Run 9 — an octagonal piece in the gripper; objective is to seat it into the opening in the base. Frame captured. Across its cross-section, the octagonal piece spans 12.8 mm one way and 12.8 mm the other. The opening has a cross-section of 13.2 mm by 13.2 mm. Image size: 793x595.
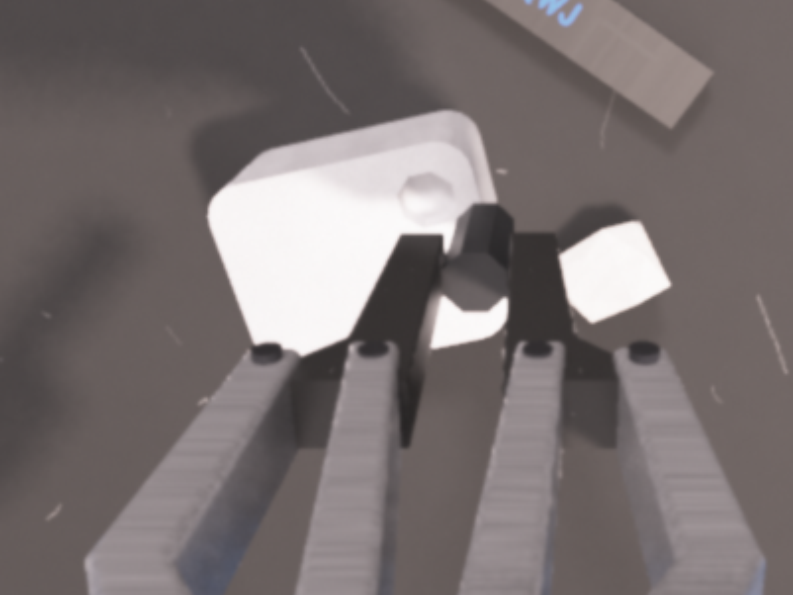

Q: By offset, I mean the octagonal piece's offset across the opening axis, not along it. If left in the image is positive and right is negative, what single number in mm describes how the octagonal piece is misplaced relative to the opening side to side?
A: -14.6 mm

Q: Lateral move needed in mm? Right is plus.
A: -14.6 mm

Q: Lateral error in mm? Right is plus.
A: 14.6 mm

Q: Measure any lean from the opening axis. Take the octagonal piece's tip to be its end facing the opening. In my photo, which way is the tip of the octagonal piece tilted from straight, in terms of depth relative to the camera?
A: Toward the camera

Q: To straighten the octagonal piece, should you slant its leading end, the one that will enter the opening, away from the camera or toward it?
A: away
